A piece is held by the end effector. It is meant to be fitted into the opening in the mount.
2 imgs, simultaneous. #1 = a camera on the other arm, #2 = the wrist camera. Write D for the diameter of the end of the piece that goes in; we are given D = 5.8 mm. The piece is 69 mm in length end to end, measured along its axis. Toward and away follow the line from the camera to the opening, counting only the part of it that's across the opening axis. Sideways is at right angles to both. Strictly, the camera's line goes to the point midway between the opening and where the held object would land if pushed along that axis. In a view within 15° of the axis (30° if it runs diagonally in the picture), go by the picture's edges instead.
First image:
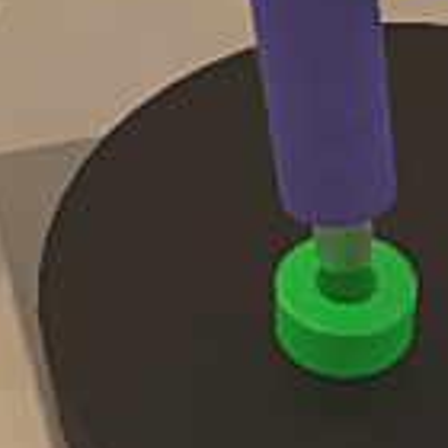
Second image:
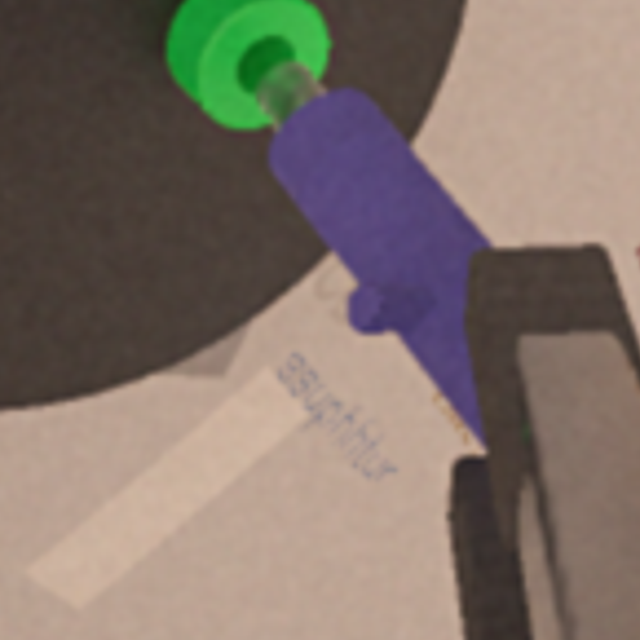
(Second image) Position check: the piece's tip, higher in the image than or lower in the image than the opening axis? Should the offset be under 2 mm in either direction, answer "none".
none
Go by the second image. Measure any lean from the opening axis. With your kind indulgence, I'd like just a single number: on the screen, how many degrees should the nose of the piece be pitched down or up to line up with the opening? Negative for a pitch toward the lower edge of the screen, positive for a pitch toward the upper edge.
-7°
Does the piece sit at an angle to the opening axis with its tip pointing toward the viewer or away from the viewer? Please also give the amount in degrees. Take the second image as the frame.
Toward, 8°
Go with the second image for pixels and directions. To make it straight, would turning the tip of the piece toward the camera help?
No
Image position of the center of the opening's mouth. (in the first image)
(346, 280)
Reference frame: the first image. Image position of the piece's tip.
(346, 255)
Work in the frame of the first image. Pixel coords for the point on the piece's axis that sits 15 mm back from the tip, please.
(330, 128)
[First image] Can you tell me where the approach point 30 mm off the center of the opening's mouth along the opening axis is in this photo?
(358, 40)
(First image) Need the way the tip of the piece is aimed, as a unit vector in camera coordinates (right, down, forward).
[0.05, 0.71, 0.70]
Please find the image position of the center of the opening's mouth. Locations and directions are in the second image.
(266, 65)
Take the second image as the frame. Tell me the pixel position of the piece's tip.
(281, 84)
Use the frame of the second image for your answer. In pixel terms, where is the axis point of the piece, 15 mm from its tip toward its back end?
(363, 188)
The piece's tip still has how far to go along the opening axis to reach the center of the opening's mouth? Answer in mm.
3 mm
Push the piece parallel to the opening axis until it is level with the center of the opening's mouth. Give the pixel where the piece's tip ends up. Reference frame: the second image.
(264, 68)
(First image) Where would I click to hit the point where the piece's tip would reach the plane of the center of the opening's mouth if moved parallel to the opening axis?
(345, 278)
